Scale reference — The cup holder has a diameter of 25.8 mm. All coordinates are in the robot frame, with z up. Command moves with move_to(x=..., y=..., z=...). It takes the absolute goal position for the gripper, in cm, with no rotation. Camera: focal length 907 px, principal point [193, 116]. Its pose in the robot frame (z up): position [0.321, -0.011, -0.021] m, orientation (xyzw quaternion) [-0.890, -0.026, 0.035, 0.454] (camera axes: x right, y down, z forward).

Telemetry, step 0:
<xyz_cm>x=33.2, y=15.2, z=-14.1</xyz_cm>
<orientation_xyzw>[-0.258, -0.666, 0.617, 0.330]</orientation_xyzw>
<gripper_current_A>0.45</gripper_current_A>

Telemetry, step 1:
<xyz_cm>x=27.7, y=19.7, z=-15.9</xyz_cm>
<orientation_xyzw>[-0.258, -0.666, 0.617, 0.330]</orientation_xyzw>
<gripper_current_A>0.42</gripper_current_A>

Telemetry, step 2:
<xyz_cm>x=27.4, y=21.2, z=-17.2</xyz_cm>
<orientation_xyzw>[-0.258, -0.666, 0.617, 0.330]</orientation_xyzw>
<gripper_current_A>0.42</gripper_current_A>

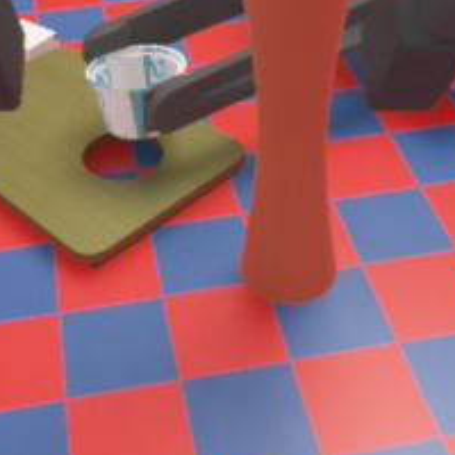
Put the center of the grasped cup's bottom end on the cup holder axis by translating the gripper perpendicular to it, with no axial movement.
move_to(x=26.7, y=20.7, z=-17.2)
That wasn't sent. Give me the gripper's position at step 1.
x=27.7, y=19.7, z=-15.9
